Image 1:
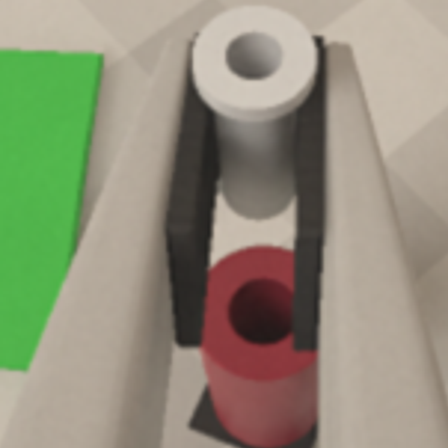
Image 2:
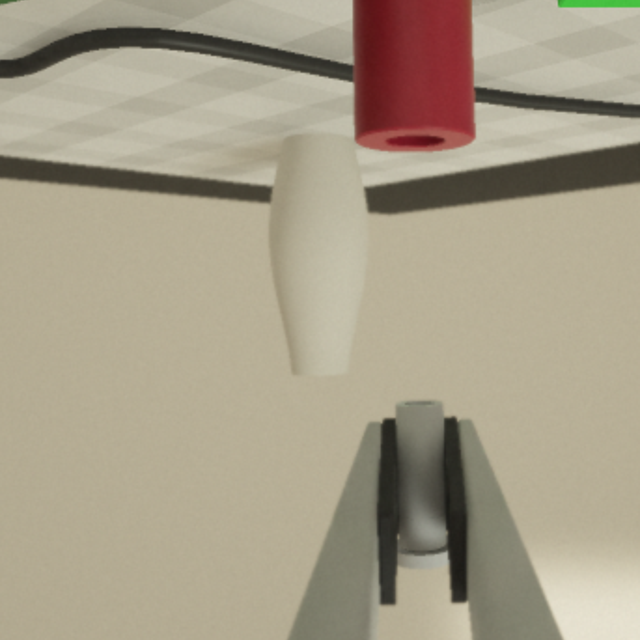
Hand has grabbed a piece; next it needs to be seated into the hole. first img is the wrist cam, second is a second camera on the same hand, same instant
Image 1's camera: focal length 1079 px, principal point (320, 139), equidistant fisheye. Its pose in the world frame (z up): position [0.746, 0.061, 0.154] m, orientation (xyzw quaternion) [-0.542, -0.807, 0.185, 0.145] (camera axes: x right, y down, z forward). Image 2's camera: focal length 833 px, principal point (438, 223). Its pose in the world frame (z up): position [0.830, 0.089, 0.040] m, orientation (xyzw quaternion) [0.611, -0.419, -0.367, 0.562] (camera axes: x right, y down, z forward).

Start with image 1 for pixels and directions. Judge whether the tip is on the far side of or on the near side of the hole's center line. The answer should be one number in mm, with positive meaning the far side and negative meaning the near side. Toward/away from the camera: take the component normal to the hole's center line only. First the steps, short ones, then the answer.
Image 1: tip at (258, 186), hole at (263, 310)
Image 2: tip at (419, 403), hole at (415, 141)
Let g be the gap along the axis, d the offset away from image 1's camera, and s the offset to the right in image 1
s ≈ 0.1 mm
In image 1 it looks 12.5 mm out along the axis: 0.31 g + 0.95 d = 12.5
In image 2 it looks 41.2 mm out along the axis: 0.98 g + 0.2 d + 0.02 s = 41.2
Solving: g = 42.2 mm, d = -0.6 mm
Final answer: -0.6
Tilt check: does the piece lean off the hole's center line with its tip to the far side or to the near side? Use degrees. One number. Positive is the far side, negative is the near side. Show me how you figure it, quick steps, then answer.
Tip at (258, 186)
20 mm back along its center line: (254, 80)
If it were straight, that would be at (254, 88)
The difference has a component of 7.4 px to the far side
At about 10.18 px/mm, that's 7.4 / 10.18 = 0.7 mm
Its tail end leans asin(0.7 / 20) = 2° that way, so its tip points to the near side
Final answer: -2
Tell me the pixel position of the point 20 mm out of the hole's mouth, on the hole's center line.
(261, 259)
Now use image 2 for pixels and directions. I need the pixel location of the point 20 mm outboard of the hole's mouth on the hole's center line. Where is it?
(417, 263)
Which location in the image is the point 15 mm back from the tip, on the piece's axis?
(421, 500)
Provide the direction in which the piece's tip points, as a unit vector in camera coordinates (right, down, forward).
[-0.02, -1.00, 0.06]
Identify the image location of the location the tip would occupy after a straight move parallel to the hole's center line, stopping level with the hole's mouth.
(414, 141)
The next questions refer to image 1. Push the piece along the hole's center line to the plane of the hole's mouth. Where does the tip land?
(264, 314)
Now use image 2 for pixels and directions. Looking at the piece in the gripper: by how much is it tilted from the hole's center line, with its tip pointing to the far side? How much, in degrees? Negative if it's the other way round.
-2
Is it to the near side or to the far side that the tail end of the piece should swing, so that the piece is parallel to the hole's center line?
Near side
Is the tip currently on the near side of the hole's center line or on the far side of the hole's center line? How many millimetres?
0.5 mm to the near side
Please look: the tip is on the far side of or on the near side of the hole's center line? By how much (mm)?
0.5 mm to the near side
